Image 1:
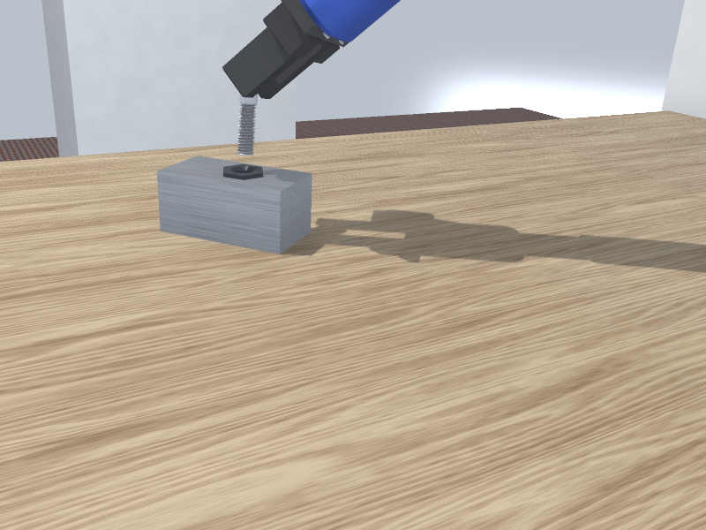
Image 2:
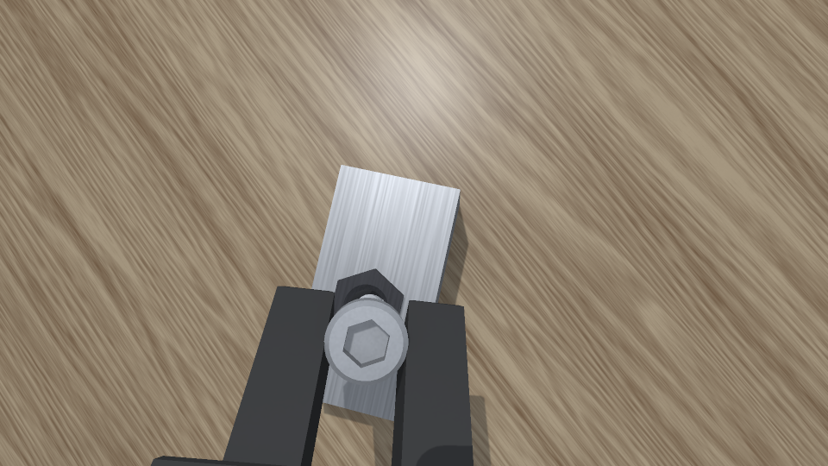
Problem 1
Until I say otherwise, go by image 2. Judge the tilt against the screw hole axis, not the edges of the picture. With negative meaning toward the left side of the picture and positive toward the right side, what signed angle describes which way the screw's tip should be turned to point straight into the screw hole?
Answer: +9.8°
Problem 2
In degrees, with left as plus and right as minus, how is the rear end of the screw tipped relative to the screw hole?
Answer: -9.8°
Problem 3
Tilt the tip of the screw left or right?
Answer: Right
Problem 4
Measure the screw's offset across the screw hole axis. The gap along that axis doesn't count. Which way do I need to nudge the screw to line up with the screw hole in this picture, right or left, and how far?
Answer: Left, 3.6 mm
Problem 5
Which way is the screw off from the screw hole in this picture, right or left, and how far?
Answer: Right, 3.6 mm
